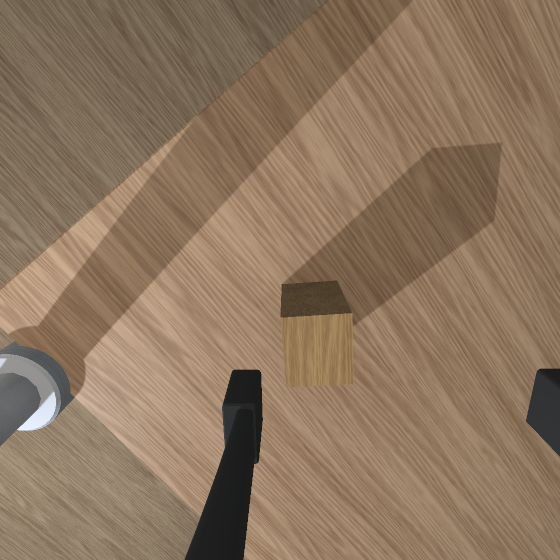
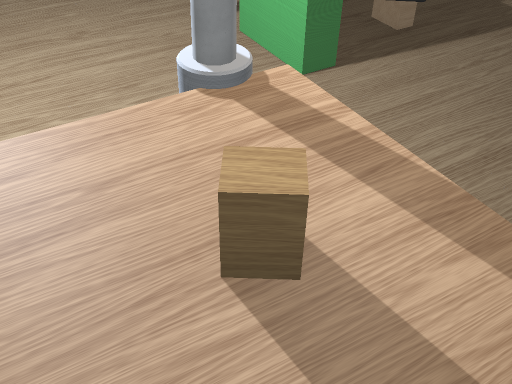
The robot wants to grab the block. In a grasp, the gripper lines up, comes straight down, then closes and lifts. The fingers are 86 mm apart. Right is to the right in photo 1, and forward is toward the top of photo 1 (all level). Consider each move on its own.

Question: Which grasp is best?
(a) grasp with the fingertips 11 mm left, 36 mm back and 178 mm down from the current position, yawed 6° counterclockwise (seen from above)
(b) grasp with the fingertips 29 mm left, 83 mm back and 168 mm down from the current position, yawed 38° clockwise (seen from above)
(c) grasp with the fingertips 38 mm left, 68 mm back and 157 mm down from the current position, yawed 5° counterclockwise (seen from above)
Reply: (a)

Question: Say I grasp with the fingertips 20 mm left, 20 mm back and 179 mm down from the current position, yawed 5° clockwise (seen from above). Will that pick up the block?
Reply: No.

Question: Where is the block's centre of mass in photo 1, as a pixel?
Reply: [314, 328]

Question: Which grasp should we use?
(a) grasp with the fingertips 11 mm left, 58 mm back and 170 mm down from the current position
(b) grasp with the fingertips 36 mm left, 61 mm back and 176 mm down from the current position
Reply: (a)

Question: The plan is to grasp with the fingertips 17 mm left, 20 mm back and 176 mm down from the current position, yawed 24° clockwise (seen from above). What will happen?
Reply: It slips out as the fingers close.

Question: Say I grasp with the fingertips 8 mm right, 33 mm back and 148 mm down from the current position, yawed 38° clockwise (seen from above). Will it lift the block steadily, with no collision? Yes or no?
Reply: No

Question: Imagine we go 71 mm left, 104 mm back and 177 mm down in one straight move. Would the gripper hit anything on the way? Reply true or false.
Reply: true
